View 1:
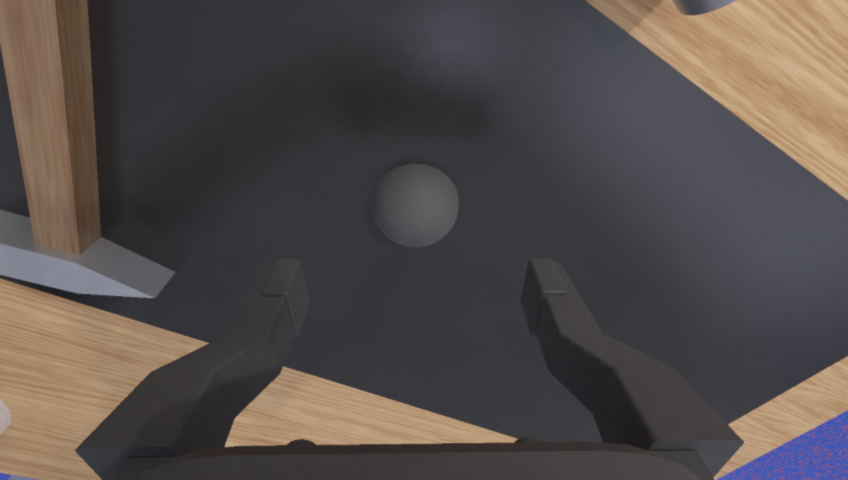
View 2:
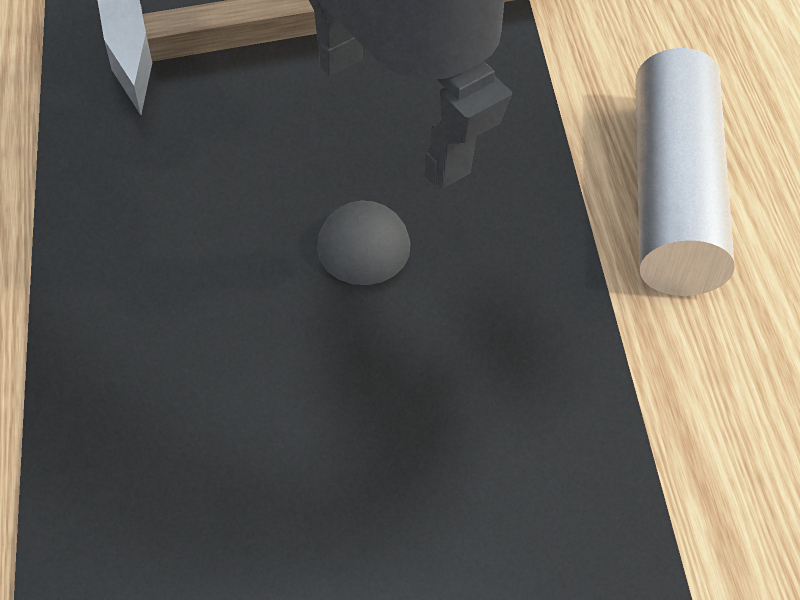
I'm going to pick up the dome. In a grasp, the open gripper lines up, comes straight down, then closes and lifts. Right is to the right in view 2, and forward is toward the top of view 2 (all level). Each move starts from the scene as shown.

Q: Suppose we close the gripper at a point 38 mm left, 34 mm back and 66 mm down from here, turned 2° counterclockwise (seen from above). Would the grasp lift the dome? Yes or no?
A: No

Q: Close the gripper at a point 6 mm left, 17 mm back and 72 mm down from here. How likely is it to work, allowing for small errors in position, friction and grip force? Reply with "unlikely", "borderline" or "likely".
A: likely

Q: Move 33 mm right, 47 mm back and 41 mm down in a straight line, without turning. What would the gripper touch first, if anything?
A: Nothing

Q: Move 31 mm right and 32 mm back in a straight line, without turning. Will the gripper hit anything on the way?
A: No.
